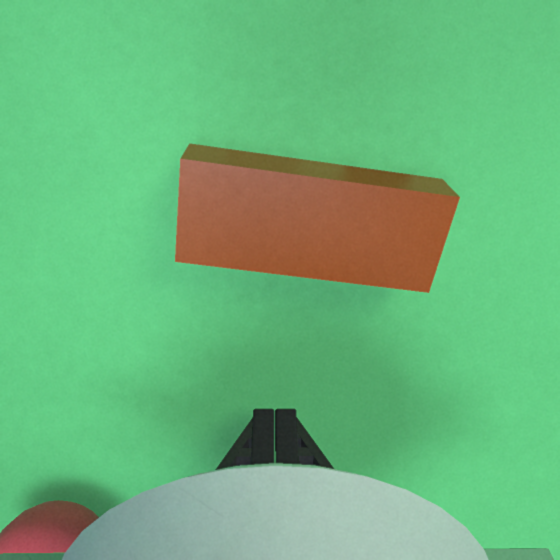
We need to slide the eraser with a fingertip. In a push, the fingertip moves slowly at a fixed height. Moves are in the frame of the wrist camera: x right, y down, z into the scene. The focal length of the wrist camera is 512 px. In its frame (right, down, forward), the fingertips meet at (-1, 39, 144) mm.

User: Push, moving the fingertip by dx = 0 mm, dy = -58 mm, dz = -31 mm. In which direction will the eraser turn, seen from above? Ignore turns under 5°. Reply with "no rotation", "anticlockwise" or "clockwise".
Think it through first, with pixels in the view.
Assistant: The push goes from (274, 419) to (271, 193).
In the view, it goes mostly up.
The center of mass is at (311, 219).
The push's line passes left of the center of mass.
Pushing up, left of the center of mass, turns it clockwise.
Answer: clockwise

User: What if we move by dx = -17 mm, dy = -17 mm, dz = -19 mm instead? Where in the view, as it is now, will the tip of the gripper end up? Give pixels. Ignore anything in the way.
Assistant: (204, 369)

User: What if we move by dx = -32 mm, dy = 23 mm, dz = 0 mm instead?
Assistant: (161, 502)
